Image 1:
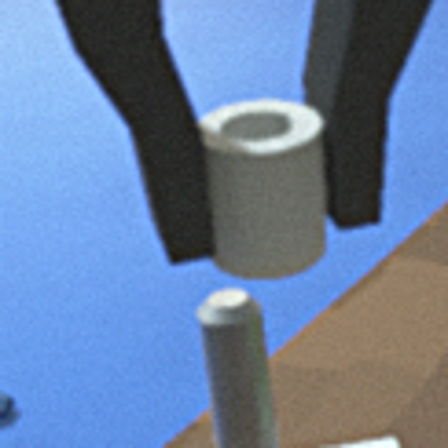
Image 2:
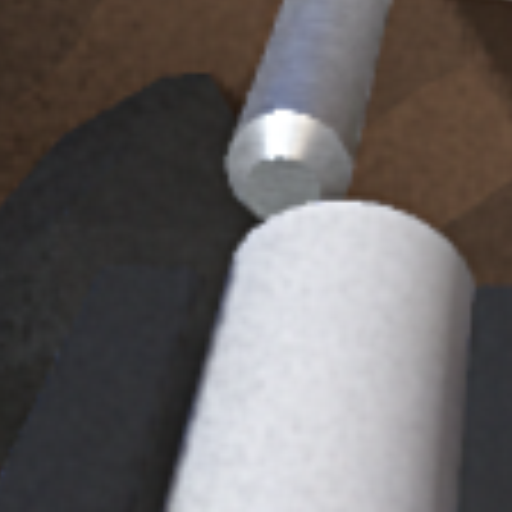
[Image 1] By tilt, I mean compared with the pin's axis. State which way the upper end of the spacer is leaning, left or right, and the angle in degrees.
Right, 1.8 degrees
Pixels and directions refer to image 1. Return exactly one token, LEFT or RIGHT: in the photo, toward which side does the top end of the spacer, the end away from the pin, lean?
RIGHT
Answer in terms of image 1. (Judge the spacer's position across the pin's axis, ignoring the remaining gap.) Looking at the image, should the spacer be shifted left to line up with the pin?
Yes
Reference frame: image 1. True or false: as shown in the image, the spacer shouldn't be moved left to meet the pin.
False
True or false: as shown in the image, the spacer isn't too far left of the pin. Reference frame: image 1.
True
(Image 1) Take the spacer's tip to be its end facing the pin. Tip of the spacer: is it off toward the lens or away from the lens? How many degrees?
Away from the lens, 7.8°
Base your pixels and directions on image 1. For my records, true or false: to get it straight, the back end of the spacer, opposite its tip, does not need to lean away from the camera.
False
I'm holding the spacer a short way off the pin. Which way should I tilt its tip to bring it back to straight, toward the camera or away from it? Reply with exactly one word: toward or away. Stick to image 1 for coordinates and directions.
toward
